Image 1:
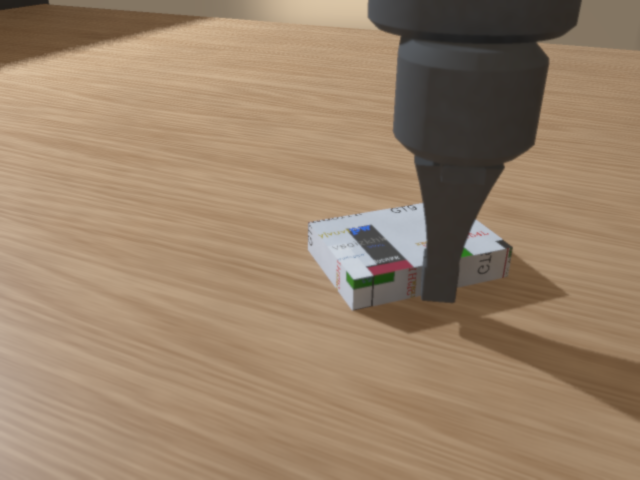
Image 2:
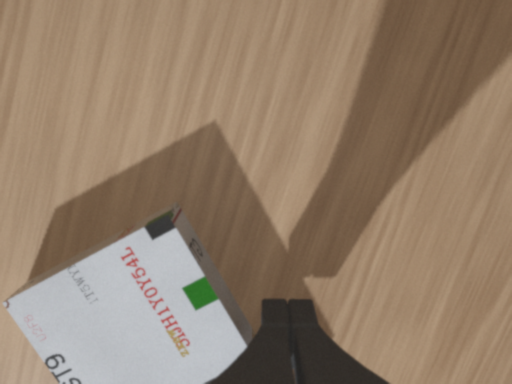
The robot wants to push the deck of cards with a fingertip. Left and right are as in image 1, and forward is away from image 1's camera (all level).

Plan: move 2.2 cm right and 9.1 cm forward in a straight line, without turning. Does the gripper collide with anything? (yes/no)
yes
